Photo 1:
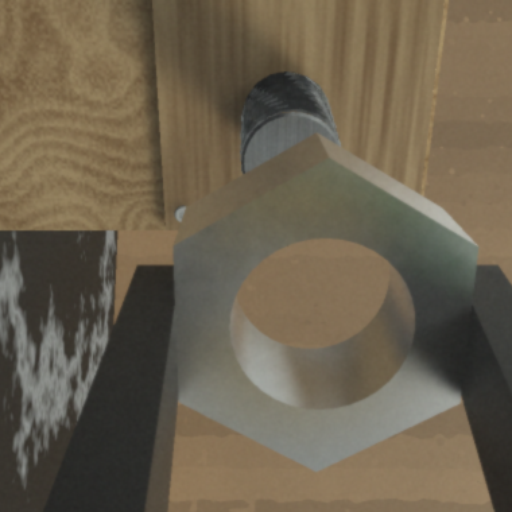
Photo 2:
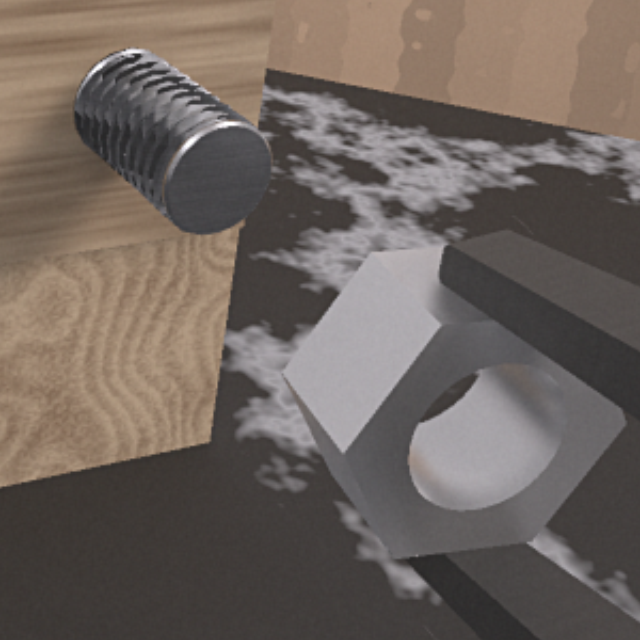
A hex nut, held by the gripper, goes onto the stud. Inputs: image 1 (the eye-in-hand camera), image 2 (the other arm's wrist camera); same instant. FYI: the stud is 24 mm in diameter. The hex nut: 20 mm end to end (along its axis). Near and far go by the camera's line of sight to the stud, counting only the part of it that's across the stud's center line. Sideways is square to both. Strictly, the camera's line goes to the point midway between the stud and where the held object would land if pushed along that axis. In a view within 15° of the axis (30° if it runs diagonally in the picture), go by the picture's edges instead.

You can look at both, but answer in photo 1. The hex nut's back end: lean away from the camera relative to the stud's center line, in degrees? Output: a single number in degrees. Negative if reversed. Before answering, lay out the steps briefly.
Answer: Leading end at (311, 277)
20 mm back along its center line: (322, 326)
If it were straight, that would be at (321, 347)
The difference has a component of 19.5 px toward the camera
At about 6.35 px/mm, that's 19.5 / 6.35 = 3.1 mm
Its back end leans asin(3.1 / 20) = 9° that way, so its leading end points away from the camera
So: -9

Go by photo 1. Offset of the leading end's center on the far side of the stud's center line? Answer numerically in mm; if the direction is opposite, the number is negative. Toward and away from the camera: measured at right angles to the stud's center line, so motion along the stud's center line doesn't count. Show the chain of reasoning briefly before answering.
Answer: Photo 1: leading end at (311, 277), stud at (292, 163)
Photo 2: leading end at (416, 359), stud at (220, 180)
Let g be the gap along the axis, d the offset away from photo 1's camera, and s the offset to the right in photo 1
s ≈ 0.6 mm
In photo 1 it looks 17.7 mm out along the axis: 0.34 g + 0.94 d - 0.01 s = 17.7
In photo 2 it looks 39.3 mm out along the axis: 0.66 g + 0.49 d - 0.56 s = 39.3
Solving: g = 63.0 mm, d = -3.9 mm
So: -3.9
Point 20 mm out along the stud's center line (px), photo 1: (296, 196)
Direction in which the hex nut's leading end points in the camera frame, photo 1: [0.01, -0.38, 0.93]
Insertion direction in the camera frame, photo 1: [0.00, -0.52, 0.85]
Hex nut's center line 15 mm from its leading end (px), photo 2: (468, 416)
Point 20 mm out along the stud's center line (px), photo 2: (281, 229)
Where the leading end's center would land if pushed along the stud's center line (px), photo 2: (203, 182)
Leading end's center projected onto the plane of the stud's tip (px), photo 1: (292, 147)

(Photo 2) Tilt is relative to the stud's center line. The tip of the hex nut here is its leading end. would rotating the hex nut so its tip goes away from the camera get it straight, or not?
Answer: no

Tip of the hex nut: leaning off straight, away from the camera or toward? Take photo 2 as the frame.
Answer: Away
